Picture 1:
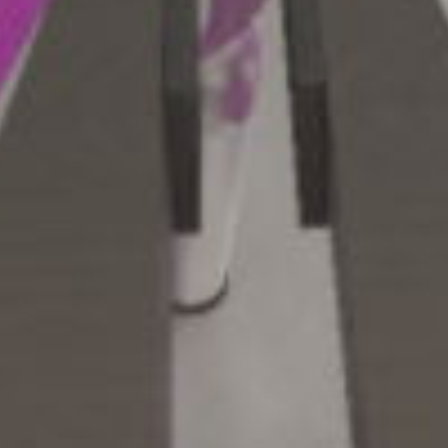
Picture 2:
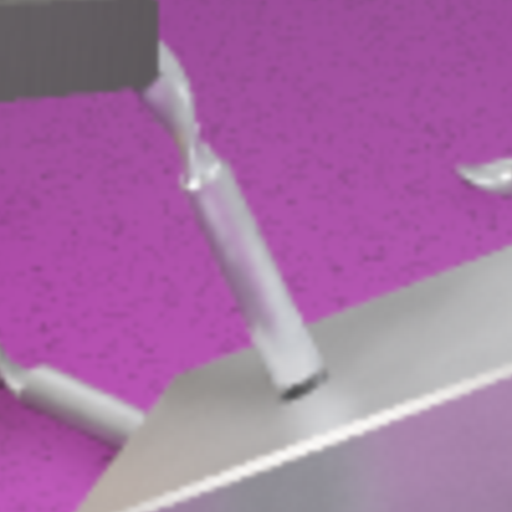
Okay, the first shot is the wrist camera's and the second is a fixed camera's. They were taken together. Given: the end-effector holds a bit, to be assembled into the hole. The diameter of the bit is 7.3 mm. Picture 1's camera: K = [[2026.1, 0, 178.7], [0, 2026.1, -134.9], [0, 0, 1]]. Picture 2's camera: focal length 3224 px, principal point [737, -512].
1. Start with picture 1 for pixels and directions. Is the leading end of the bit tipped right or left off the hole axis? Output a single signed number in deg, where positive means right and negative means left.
-7
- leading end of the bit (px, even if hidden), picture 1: [189, 274]
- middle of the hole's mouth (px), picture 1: [191, 281]
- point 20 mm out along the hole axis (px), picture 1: [181, 186]
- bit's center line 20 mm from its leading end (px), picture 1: [203, 176]
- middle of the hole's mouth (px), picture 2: [304, 386]
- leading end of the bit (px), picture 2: [299, 376]
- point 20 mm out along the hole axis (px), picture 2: [245, 263]
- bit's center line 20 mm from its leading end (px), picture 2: [242, 257]
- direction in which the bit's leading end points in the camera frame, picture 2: [0.38, 0.90, 0.20]
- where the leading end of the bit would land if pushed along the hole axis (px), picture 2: [304, 386]
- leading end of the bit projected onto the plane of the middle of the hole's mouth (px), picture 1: [189, 281]
